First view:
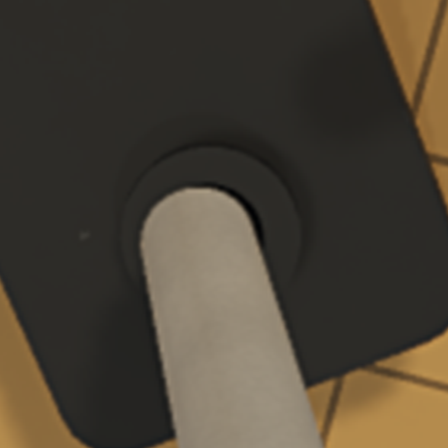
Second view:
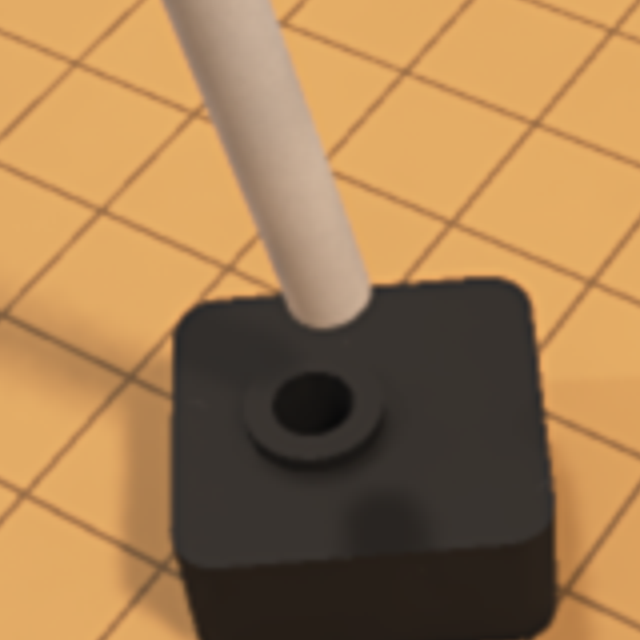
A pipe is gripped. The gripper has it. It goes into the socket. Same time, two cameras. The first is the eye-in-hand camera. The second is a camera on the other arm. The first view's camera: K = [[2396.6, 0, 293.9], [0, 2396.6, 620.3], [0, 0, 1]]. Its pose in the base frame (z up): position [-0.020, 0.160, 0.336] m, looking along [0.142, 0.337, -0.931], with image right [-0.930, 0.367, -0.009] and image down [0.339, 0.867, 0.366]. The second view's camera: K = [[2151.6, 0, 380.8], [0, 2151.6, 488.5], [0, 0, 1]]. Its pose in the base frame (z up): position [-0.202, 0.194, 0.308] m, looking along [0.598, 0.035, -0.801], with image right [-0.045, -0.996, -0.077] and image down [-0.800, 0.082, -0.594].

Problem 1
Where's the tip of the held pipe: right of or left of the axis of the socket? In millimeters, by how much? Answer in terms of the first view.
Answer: 0 mm
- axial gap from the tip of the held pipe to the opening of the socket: 28 mm
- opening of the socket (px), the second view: [313, 403]
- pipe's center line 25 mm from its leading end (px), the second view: [288, 187]

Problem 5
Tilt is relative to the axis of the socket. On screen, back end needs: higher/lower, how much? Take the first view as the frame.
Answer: Higher, 6°

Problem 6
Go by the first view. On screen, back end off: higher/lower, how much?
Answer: Lower, 6°
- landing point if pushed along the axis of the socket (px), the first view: [208, 193]
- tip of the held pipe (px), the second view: [329, 292]
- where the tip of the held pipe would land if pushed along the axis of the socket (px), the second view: [346, 409]
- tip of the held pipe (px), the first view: [197, 242]

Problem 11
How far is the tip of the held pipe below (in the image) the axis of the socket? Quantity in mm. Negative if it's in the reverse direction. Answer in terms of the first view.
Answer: -6

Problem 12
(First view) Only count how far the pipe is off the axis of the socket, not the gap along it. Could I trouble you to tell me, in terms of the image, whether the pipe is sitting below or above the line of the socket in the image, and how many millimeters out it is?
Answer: Above, 6 mm
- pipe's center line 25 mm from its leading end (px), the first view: [216, 317]

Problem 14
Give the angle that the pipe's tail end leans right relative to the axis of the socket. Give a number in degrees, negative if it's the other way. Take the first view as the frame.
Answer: 7

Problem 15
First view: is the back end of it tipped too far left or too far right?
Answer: right
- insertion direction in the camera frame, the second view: [0.08, 0.59, 0.80]
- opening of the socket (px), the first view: [210, 237]
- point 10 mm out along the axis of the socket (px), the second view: [306, 363]
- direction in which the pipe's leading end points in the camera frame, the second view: [0.21, 0.51, 0.83]
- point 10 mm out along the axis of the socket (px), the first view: [207, 255]
